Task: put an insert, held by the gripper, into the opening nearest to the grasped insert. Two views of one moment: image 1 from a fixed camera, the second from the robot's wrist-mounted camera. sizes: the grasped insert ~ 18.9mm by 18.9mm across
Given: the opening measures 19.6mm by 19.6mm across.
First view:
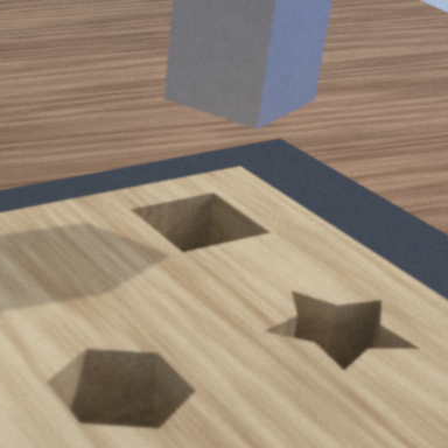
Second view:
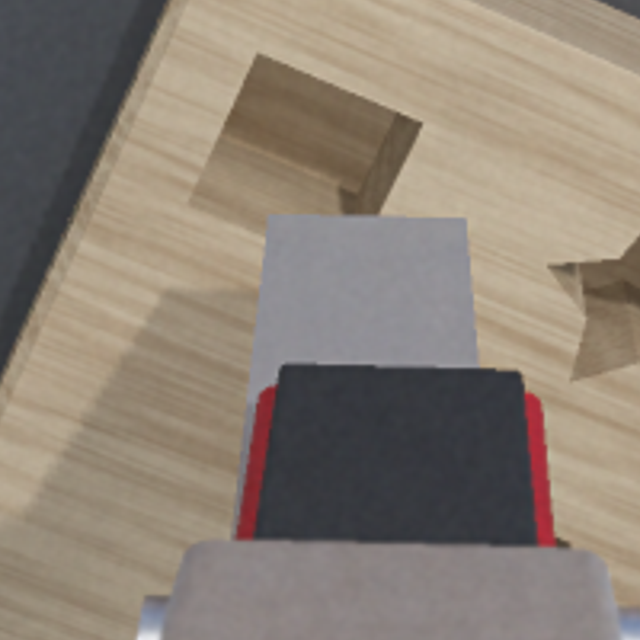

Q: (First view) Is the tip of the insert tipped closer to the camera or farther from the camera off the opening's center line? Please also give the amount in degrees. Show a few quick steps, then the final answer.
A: Tip at (239, 99)
10 mm back along its center line: (247, 43)
If it were straight, that would be at (246, 43)
The difference has a component of 0.3 px closer to the camera
At about 1.75 px/mm, that's 0.3 / 1.75 = 0.2 mm
Its rear end leans asin(0.2 / 10) = 1° that way, so its tip points farther from the camera
Answer: 1° farther
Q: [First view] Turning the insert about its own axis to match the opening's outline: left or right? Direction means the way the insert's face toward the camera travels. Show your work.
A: Across its tip, its midline runs from (194, 85) to (287, 114)
Matched to the opening, that would run from (209, 81) to (271, 118)
So it's rolled about 23° right
Answer: Left
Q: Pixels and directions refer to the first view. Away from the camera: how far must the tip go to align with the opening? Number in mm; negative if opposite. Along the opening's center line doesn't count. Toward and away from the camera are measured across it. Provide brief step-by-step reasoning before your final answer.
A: The first view: tip at (239, 99), opening at (199, 220)
The second view: tip at (365, 304), opening at (304, 164)
Let g be the gap along the axis, d the offset away from the first view's camera, and s the offset to the right in the first view
s ≈ 4.9 mm
In the first view it looks 21.7 mm out along the axis: 0.9 g + 0.44 d - 0.01 s = 21.7
In the second view it looks 12.6 mm out along the axis: 0.4 g - 0.72 d - 0.57 s = 12.6
Solving: g = 27.2 mm, d = -6.3 mm
Answer: 6.3
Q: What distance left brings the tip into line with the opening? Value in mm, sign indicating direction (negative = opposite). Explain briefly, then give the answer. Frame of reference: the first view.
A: Tip at (239, 99), opening at (199, 220)
Gap along the axis ≈ 27.4 mm
Pushed straight in, it lands at (223, 238)
Its miss has a component of 26.3 px right
Scale that way ≈ 5.32 px/mm
Offset = 26.3 / 5.32 = 4.9 mm
Answer: 4.9
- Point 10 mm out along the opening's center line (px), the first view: (203, 173)
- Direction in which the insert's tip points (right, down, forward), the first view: [-0.02, 0.86, 0.52]
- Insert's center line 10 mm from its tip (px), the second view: (364, 354)
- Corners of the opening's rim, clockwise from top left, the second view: (257, 51), (424, 123), (350, 272), (186, 204)
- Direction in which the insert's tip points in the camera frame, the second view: [-0.04, -0.34, 0.94]
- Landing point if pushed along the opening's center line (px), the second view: (373, 190)
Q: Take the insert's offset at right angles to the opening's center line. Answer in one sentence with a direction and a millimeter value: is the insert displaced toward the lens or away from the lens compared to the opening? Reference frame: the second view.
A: It is displaced 2.2 mm away from the lens.
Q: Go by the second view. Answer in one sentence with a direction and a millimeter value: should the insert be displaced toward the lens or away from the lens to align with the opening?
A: It should be displaced 2.2 mm toward the lens.
